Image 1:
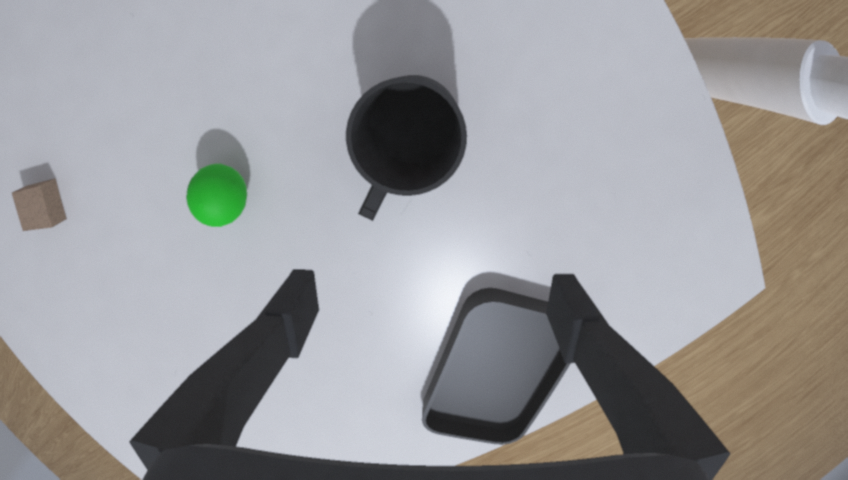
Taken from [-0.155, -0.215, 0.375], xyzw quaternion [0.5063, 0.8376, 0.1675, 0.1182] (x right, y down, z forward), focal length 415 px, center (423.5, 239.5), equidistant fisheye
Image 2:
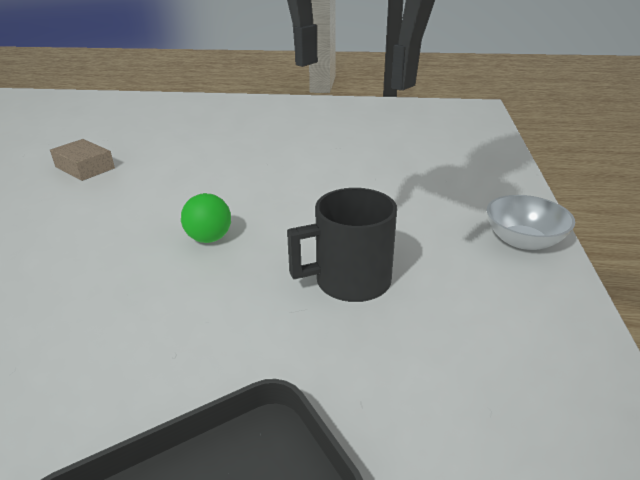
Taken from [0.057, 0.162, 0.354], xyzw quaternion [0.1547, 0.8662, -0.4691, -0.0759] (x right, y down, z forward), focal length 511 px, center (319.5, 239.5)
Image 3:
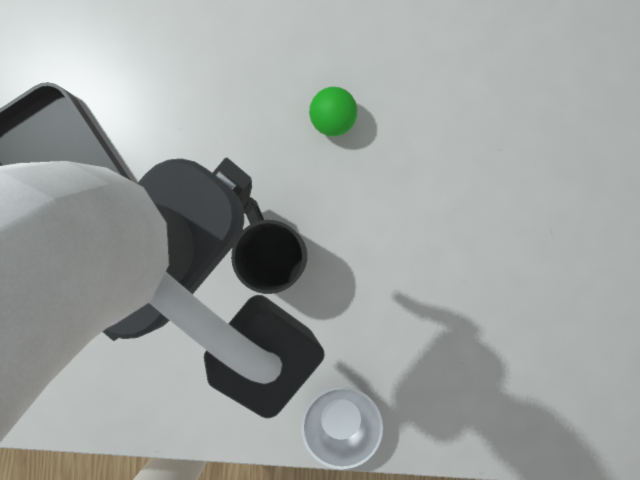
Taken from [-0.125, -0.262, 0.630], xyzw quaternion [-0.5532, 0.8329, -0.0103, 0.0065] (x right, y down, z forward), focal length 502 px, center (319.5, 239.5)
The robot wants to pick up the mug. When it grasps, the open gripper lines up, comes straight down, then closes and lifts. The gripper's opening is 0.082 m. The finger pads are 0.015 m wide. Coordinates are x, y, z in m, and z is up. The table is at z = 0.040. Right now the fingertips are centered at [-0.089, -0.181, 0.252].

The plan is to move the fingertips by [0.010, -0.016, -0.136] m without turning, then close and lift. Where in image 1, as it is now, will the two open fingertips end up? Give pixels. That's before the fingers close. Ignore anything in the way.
[344, 187] and [469, 188]

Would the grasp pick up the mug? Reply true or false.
false

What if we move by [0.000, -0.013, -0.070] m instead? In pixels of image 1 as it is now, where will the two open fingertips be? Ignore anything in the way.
[329, 208] and [493, 210]

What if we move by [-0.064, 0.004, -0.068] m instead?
[417, 110] and [590, 118]

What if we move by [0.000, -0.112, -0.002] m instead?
[84, 163] and [252, 148]

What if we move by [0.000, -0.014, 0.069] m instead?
[193, 414] and [567, 435]

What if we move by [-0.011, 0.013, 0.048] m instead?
[333, 376] and [648, 372]

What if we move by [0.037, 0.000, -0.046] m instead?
[315, 299] and [483, 303]

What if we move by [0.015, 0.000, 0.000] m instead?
[303, 321] and [524, 326]

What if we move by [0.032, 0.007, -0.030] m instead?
[324, 317] and [505, 321]
